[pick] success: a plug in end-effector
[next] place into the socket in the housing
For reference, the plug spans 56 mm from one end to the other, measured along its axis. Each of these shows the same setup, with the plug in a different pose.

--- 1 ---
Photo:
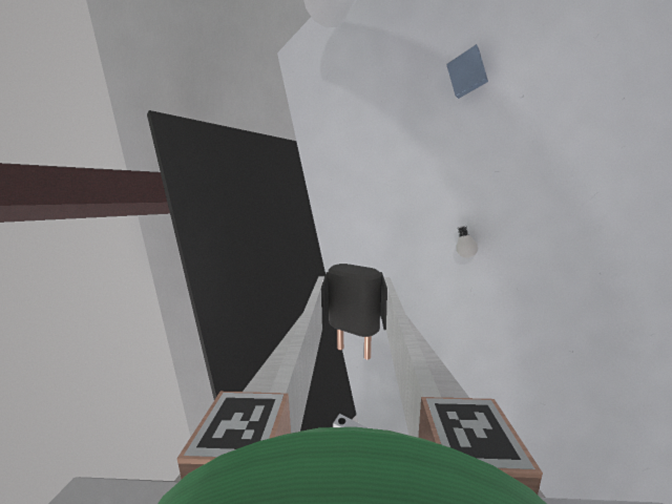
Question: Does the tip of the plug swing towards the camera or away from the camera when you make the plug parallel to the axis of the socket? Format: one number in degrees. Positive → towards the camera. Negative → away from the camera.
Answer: 0

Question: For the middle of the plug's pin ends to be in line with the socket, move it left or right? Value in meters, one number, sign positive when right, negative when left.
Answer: 0.0002
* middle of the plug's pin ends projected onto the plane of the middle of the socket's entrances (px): [353, 427]
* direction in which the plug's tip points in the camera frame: [0.01, 0.97, 0.24]

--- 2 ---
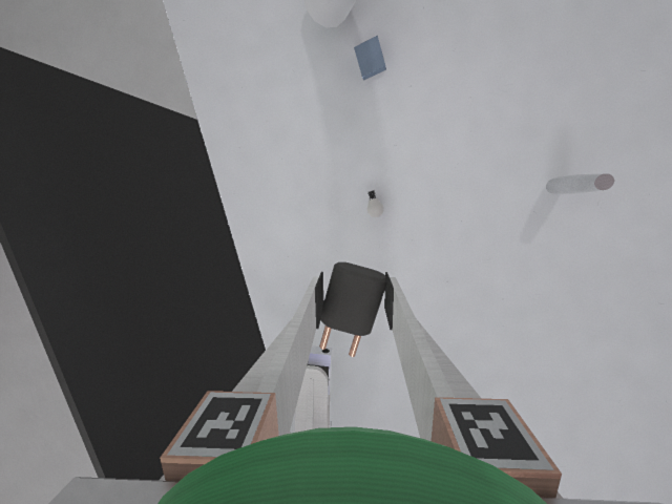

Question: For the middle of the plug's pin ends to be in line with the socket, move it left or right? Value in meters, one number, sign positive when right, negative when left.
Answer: -0.0164
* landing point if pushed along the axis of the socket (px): [336, 374]
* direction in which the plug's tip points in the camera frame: [-0.26, 0.94, 0.22]

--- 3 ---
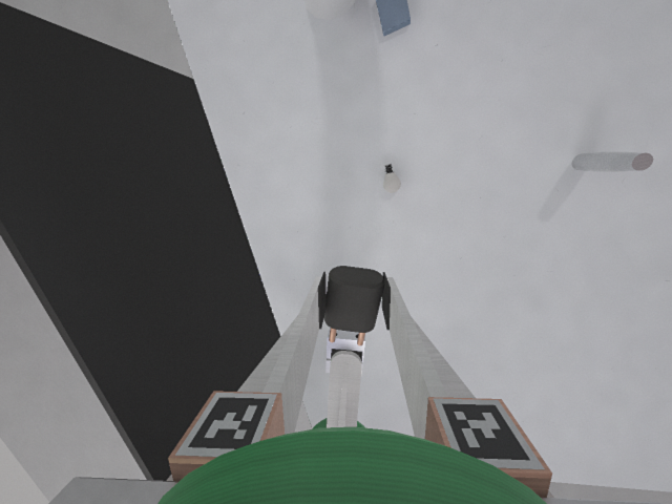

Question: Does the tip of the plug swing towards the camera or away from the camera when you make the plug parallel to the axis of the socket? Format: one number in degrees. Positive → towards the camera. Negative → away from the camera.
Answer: 8

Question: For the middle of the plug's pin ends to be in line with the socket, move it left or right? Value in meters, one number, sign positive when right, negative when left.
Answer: 0.0000
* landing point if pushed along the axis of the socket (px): [345, 351]
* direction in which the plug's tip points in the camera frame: [-0.11, 0.87, 0.48]

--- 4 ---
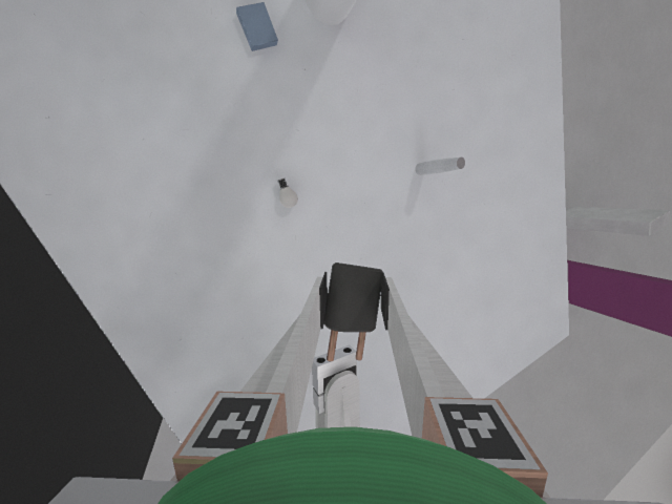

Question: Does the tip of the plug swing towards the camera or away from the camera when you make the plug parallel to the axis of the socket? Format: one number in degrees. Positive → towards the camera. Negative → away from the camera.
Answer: -16

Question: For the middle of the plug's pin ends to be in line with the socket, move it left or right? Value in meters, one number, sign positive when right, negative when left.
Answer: -0.0061
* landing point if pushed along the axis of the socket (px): [344, 366]
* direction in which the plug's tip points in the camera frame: [-0.15, 0.99, -0.05]
